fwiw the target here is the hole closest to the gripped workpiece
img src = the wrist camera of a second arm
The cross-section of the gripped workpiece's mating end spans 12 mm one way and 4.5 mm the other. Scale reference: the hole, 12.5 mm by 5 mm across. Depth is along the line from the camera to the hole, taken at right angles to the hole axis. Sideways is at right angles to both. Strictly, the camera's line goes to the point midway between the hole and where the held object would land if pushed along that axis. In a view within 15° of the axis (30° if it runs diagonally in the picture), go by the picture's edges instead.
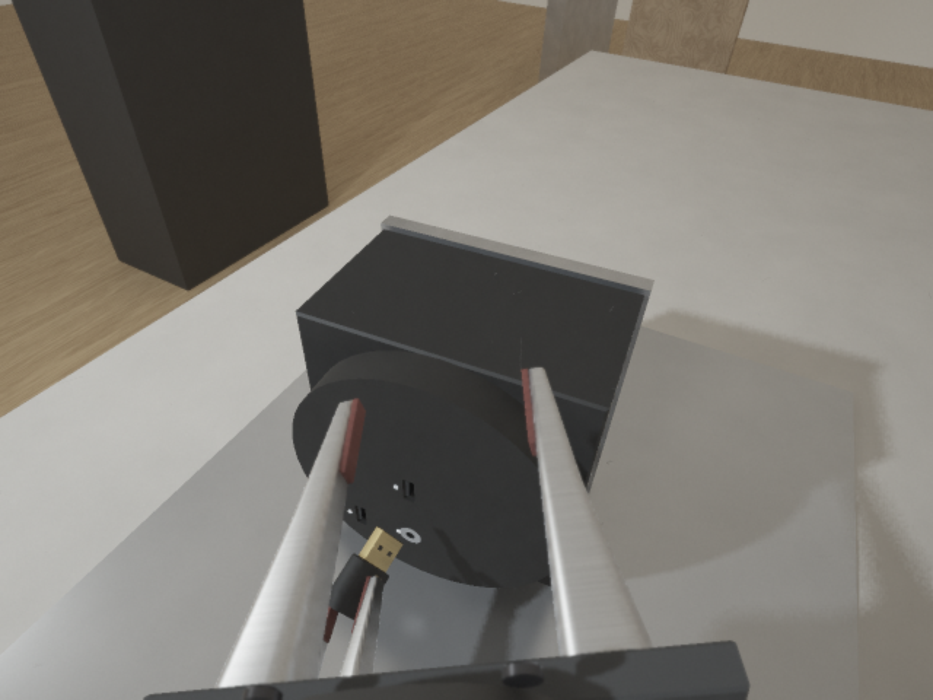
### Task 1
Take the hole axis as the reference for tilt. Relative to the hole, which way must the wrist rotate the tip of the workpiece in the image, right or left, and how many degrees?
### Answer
Left, 2 degrees
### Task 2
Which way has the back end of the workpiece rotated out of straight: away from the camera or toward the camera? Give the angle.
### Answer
Away from the camera, 25°
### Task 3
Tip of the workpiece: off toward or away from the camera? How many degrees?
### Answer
Toward, 25°
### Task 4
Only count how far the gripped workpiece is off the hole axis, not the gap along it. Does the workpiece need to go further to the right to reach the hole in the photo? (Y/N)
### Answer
N
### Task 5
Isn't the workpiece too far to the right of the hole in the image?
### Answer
Yes
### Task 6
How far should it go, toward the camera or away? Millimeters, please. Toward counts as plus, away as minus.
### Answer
+7 mm
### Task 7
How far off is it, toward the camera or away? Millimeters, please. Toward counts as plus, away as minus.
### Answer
-7 mm
